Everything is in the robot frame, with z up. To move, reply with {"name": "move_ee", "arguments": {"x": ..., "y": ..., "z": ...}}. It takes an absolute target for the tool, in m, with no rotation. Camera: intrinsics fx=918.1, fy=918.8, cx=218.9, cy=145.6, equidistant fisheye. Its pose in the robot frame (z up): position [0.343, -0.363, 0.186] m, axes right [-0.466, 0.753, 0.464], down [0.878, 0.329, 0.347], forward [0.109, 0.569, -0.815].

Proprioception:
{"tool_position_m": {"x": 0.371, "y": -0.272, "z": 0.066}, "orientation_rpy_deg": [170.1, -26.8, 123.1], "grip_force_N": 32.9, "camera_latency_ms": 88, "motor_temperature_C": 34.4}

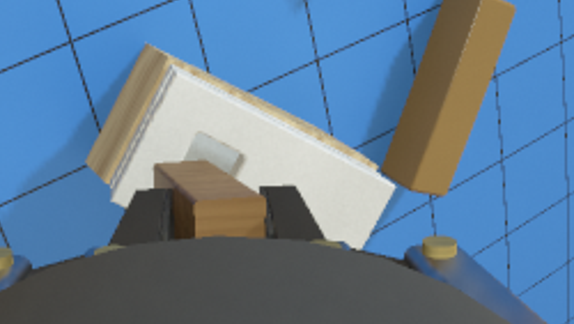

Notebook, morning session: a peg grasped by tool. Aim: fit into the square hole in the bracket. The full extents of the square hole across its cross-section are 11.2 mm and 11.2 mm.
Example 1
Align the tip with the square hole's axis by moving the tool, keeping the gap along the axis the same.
{"name": "move_ee", "arguments": {"x": 0.366, "y": -0.268, "z": 0.068}}

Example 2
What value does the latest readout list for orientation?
[170.1, -26.8, 123.1]
